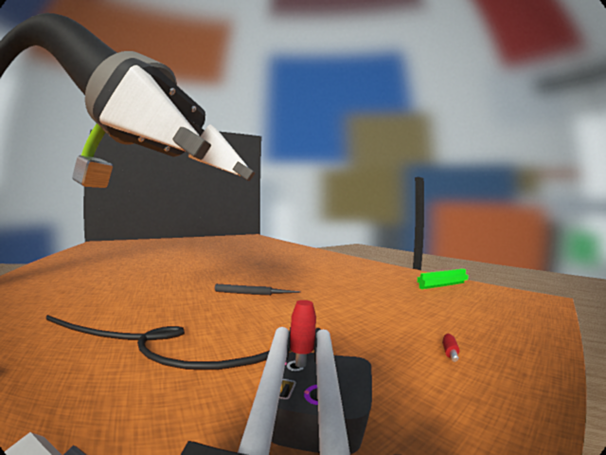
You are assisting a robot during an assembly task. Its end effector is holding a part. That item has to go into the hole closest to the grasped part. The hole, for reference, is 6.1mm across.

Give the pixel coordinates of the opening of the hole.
[295, 365]

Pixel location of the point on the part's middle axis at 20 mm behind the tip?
[302, 332]

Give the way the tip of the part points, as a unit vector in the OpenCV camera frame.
[-0.05, 1.00, 0.03]

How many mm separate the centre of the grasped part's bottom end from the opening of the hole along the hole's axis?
2 mm

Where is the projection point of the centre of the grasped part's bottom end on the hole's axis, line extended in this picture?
[295, 362]

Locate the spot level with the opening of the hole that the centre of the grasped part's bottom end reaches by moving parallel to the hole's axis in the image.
[300, 368]

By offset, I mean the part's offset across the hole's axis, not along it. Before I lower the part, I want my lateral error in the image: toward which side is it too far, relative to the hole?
The right.

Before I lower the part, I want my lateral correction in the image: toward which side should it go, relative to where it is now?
The left.

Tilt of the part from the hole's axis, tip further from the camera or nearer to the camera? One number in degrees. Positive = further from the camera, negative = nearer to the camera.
-2.1

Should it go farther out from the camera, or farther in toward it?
Farther out from the camera, 3 mm.

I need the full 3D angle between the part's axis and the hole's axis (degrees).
3.8
